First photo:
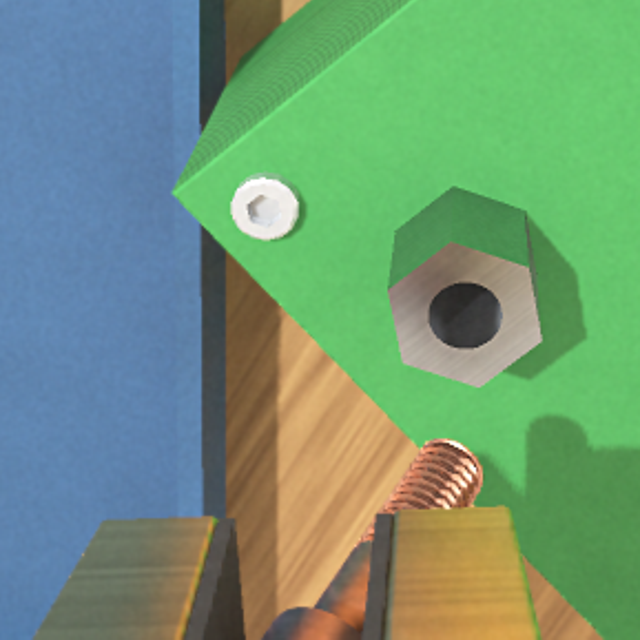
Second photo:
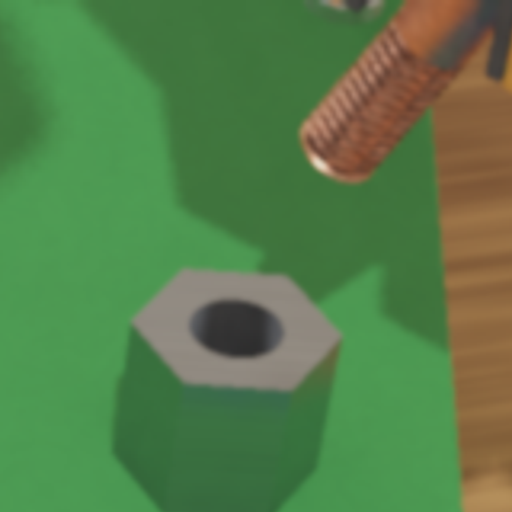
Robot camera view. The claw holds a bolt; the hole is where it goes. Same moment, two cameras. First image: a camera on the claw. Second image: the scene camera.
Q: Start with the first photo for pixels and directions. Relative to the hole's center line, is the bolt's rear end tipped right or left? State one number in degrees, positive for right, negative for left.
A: -24
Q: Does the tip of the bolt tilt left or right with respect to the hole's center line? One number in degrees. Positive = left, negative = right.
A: -24
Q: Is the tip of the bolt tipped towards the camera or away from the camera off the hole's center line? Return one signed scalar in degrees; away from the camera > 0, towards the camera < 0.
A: -8
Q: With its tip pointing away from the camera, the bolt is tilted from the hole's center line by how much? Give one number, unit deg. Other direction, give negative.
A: -8
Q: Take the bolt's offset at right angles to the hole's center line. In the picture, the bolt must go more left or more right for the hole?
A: More right
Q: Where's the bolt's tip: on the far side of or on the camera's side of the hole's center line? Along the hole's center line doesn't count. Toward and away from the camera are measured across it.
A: Far side
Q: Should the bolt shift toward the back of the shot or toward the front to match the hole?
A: Toward the front
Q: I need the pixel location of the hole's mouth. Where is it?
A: [465, 315]
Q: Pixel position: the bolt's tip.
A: [452, 465]
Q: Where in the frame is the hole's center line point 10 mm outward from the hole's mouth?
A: [463, 388]
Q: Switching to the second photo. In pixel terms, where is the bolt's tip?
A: [336, 150]
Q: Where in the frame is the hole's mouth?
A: [236, 328]
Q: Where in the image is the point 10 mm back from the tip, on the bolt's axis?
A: [431, 38]
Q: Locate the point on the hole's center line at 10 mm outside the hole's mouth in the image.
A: [260, 189]
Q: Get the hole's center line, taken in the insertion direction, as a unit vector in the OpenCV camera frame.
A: [-0.01, 0.68, 0.73]
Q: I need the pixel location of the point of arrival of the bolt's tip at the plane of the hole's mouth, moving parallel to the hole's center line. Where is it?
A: [310, 291]
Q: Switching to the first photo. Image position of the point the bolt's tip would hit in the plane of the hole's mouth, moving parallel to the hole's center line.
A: [455, 385]
